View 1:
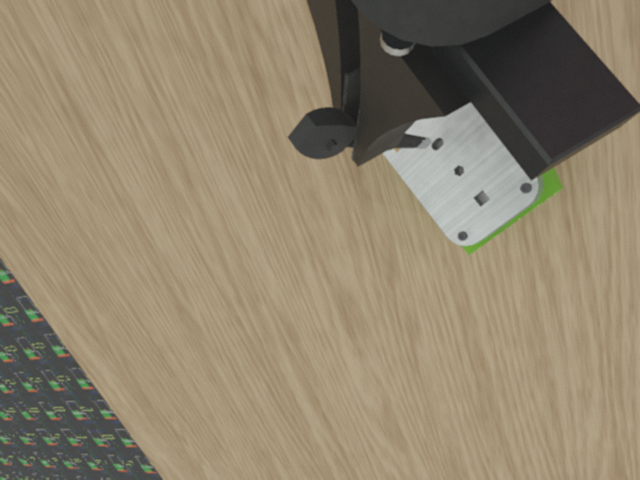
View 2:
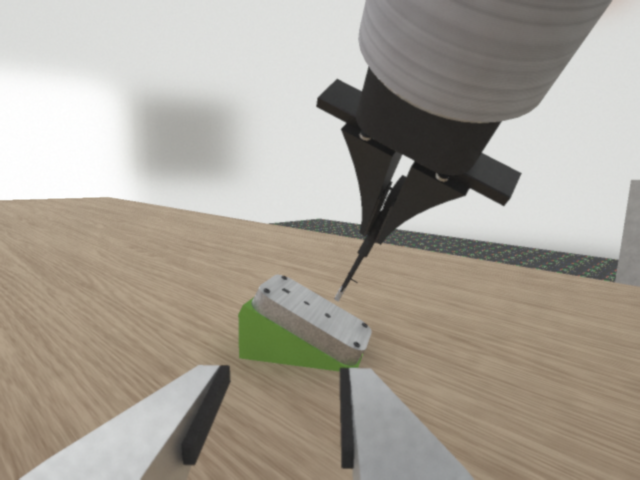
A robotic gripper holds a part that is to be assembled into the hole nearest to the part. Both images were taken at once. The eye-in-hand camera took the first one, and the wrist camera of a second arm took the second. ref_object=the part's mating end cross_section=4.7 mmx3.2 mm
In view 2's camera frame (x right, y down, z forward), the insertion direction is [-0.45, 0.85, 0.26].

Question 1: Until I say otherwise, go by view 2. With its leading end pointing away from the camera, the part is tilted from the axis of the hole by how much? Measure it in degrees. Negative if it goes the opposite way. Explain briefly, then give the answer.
If it were straight, the part would be seen about 69° from end-on
It's seen about 69° from end-on
Its back end leans 69 - 69 = 0°
Final answer: 0
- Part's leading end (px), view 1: (426, 143)
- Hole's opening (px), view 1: (437, 144)
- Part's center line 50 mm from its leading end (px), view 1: (360, 137)
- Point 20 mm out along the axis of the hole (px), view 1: (417, 142)
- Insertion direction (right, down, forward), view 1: [0.58, -0.16, 0.80]
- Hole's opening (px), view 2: (327, 315)
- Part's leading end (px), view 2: (336, 299)
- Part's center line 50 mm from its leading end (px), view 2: (379, 224)
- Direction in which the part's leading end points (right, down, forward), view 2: [-0.46, 0.85, 0.27]
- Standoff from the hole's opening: 11.6 mm
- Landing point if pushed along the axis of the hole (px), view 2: (327, 315)
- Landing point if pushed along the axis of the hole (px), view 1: (437, 144)
